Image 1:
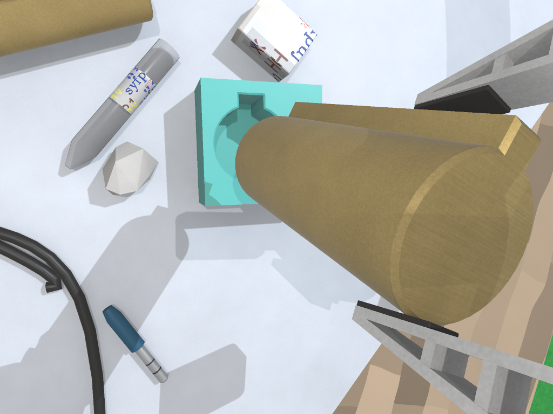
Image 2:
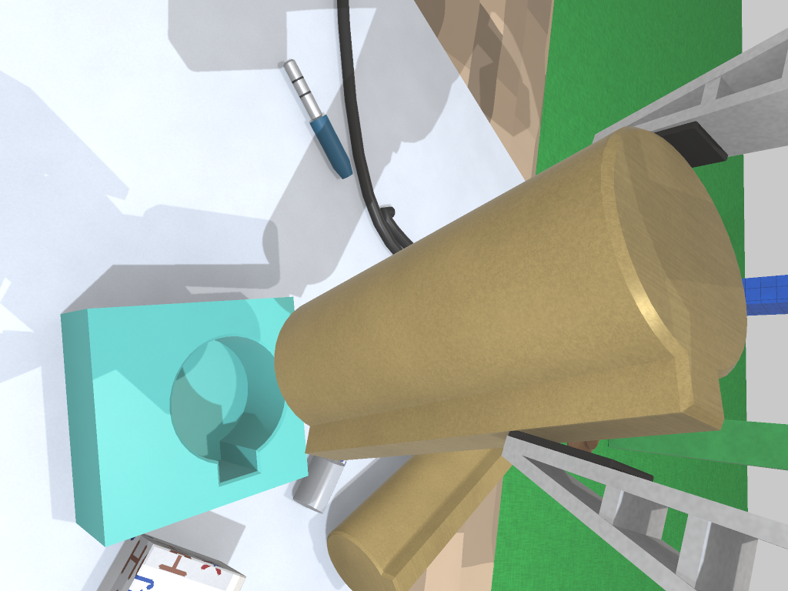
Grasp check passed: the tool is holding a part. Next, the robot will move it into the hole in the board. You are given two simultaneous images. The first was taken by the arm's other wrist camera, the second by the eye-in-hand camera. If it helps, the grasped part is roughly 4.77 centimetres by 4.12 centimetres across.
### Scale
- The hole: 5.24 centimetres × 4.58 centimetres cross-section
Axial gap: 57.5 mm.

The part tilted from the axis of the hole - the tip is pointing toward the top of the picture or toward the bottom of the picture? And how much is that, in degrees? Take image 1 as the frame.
up, 12°
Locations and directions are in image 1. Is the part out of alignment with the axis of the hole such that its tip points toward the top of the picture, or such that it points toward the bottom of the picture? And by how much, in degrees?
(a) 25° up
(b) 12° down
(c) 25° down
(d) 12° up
d
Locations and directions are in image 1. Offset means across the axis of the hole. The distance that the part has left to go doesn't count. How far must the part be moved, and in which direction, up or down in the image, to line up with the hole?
12.9 mm up
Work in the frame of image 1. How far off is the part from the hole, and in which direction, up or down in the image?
12.9 mm down
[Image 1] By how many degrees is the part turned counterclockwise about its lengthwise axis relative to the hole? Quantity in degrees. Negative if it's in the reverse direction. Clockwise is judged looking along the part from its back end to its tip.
-25
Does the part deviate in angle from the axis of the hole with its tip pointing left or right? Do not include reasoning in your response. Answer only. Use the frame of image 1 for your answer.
left
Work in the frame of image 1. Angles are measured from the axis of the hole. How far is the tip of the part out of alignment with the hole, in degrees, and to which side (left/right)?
5 degrees, left
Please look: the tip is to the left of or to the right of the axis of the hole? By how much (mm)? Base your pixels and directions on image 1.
left, 3.5 mm
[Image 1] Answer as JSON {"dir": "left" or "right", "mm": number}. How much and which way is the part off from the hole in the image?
{"dir": "left", "mm": 3.5}
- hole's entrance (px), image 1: [252, 144]
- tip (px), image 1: [277, 161]
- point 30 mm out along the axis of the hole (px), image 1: [267, 139]
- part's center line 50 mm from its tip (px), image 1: [335, 186]
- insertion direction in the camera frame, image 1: [-0.31, -0.08, 0.95]
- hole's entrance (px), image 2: [234, 397]
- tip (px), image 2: [335, 364]
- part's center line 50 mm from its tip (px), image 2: [448, 325]
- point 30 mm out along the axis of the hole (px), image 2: [278, 403]
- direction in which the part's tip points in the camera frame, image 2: [-0.60, 0.28, 0.75]
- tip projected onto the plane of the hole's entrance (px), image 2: [240, 362]
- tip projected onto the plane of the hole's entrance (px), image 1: [247, 165]
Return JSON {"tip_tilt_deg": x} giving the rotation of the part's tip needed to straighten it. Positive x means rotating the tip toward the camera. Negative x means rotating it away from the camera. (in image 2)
{"tip_tilt_deg": 8}
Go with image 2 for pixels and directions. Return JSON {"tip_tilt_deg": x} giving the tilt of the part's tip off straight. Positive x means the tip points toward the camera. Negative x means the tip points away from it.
{"tip_tilt_deg": -8}
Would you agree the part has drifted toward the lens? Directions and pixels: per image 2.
No
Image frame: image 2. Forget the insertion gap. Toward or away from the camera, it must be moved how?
Toward the camera
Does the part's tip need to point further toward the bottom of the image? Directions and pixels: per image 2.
No
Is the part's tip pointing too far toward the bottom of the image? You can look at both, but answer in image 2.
Yes
